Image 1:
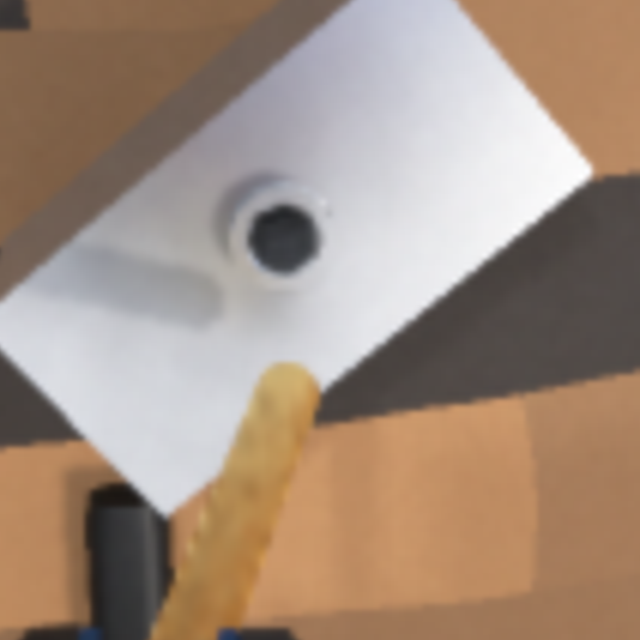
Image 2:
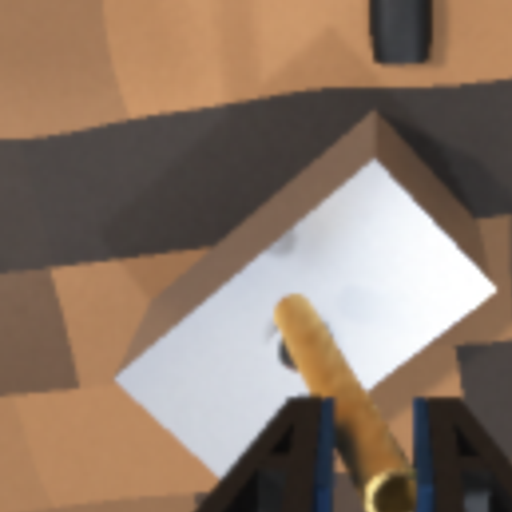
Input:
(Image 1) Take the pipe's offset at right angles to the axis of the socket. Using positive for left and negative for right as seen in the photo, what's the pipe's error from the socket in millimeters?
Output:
+3.3 mm

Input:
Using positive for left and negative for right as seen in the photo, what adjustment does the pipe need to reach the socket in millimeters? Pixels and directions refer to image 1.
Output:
-3.3 mm

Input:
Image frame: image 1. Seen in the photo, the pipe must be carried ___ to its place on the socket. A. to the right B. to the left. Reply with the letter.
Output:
A

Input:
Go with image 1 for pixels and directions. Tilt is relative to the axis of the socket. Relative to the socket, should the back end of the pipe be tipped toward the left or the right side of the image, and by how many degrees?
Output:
Toward the right side, 15 degrees

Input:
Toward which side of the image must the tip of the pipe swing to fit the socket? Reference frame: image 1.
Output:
Left

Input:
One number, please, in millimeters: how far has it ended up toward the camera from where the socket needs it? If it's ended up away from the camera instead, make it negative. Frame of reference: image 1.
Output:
-15.4 mm

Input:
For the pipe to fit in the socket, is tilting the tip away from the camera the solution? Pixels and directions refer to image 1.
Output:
Yes

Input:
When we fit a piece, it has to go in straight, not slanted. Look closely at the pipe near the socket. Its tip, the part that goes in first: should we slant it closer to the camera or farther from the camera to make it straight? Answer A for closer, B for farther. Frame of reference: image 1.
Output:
B
